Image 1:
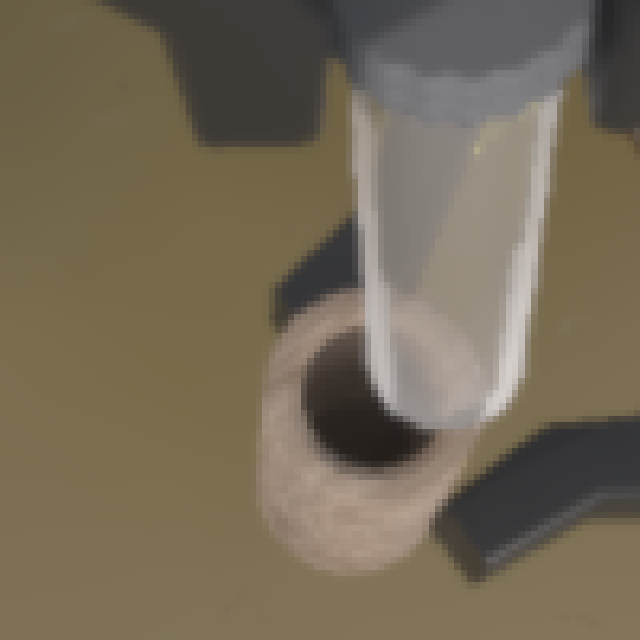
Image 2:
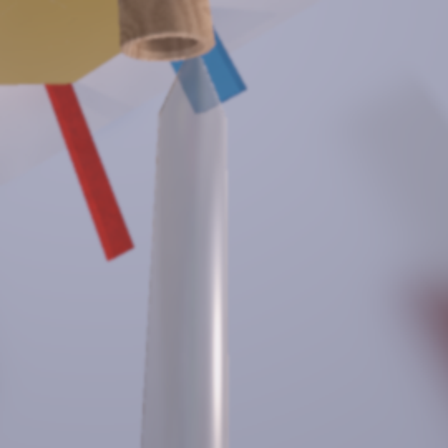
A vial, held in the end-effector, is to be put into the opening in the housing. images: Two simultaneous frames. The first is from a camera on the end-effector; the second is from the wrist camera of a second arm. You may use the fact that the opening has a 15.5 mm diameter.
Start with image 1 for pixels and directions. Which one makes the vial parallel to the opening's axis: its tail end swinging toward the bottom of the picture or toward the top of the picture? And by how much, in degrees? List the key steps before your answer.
Tip at (443, 401)
50 mm back along its center line: (450, 199)
If it were straight, that would be at (509, 254)
The difference has a component of 56.8 px toward the top of the picture
At about 11.88 px/mm, that's 56.8 / 11.88 = 4.8 mm
Its tail end leans asin(4.8 / 50) = 6° that way, so its tip points toward the bottom of the picture
So: Down, 6°
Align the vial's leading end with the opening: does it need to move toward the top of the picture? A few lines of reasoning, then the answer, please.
Tip at (443, 401), opening at (374, 392)
Gap along the axis ≈ 3.7 mm
Pushed straight in, it lands at (439, 409)
Its miss has a component of 17.0 px toward the bottom of the picture
Scale that way ≈ 9.43 px/mm
Offset = 17.0 / 9.43 = 1.8 mm
So: Yes
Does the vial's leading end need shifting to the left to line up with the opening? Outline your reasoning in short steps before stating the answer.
Tip at (443, 401), opening at (374, 392)
Gap along the axis ≈ 3.7 mm
Pushed straight in, it lands at (439, 409)
Its miss has a component of 64.3 px to the right
Scale that way ≈ 9.55 px/mm
Offset = 64.3 / 9.55 = 6.7 mm
So: Yes
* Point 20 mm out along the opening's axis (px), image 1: (389, 342)
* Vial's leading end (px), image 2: (193, 57)
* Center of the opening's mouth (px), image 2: (167, 48)
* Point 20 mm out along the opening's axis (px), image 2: (174, 134)
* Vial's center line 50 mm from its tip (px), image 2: (187, 314)
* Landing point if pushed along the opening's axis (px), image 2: (192, 42)
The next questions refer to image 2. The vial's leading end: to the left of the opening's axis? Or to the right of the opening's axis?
Right
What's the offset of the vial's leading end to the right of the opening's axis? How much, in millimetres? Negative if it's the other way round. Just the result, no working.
6.1
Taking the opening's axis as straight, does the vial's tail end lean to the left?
Yes
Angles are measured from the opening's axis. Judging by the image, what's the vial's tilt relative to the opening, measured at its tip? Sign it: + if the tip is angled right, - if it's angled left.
7°
